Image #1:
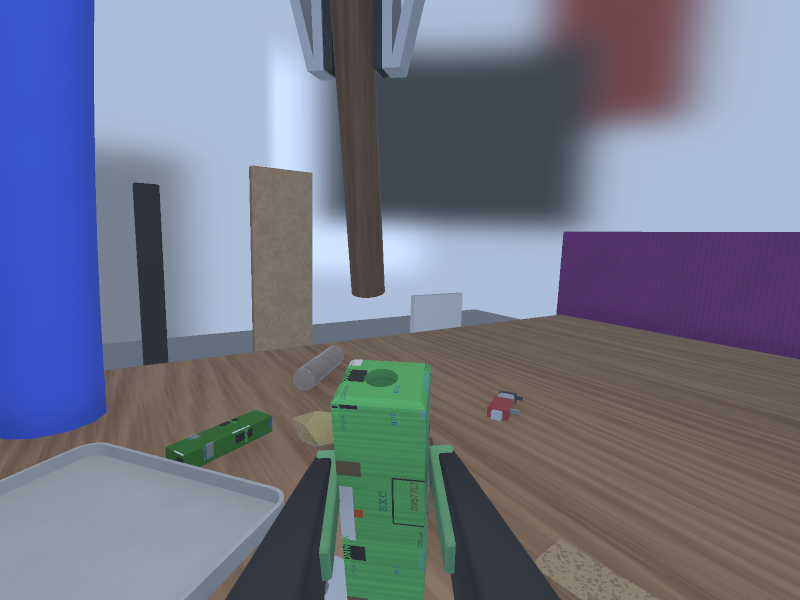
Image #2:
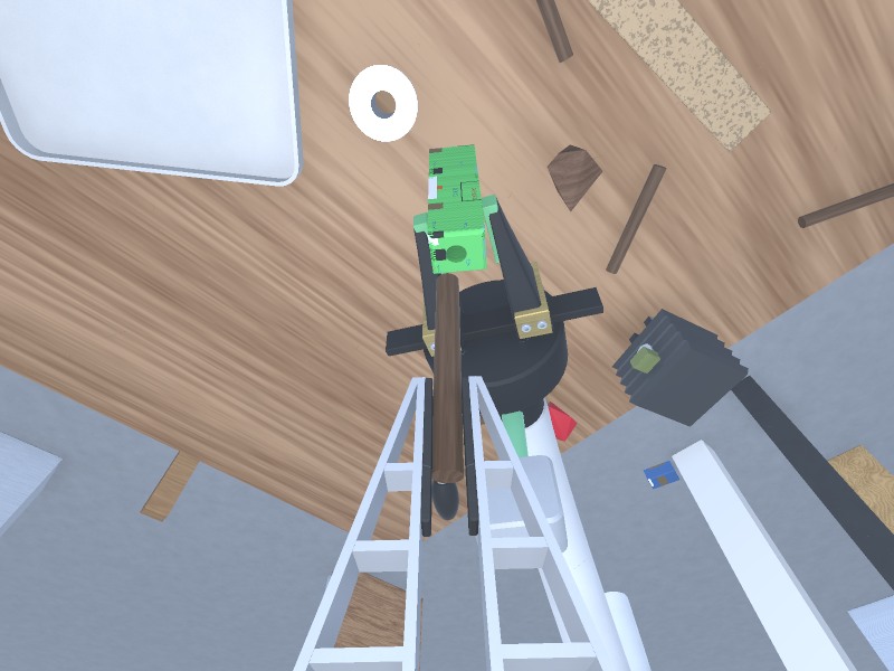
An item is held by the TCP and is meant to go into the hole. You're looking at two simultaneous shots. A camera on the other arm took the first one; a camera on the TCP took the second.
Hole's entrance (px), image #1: (381,377)
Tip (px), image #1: (368,291)
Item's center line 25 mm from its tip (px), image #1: (362,188)
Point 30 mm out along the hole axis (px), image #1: (377,265)
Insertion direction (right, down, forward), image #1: [0.01, 0.93, 0.37]
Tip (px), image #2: (447,281)
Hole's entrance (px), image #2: (456,254)
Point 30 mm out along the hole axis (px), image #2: (458,305)
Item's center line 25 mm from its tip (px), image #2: (447,332)
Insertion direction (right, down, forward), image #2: [-0.02, -0.74, 0.67]
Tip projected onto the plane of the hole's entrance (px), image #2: (446,246)
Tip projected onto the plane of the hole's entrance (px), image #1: (371,368)
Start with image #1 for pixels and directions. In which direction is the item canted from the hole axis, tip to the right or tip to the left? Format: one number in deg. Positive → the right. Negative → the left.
1
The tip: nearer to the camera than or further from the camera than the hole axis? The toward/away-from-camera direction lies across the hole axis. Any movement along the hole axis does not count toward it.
Further
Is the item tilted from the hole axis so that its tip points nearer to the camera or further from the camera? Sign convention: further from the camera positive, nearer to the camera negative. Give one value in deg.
0
